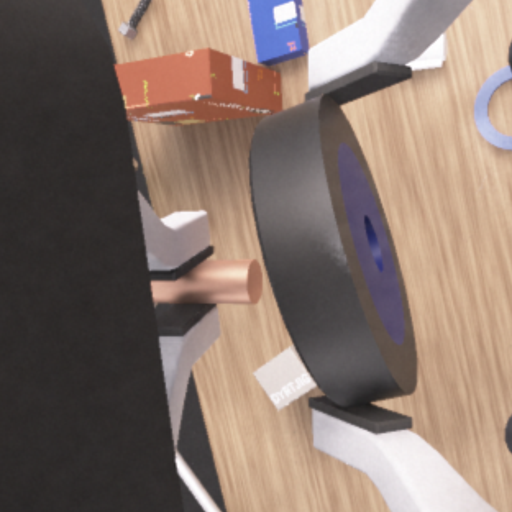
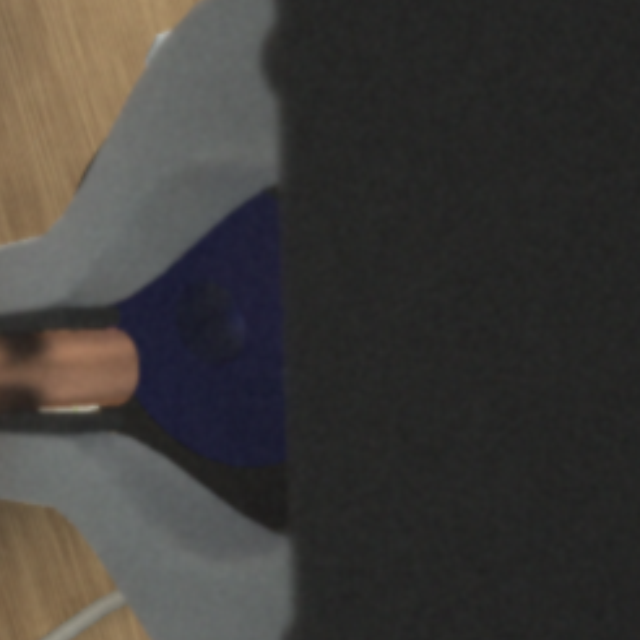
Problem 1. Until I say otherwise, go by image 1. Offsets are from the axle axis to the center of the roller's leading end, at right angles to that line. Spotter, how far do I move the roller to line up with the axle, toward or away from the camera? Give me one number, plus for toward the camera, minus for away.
-3 mm
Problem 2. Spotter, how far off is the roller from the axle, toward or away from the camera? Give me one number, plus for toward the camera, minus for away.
+3 mm
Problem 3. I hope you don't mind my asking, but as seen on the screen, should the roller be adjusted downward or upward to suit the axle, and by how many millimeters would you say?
Downward, 4 mm
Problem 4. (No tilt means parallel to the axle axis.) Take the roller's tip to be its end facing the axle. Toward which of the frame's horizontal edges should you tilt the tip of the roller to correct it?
Toward the top edge
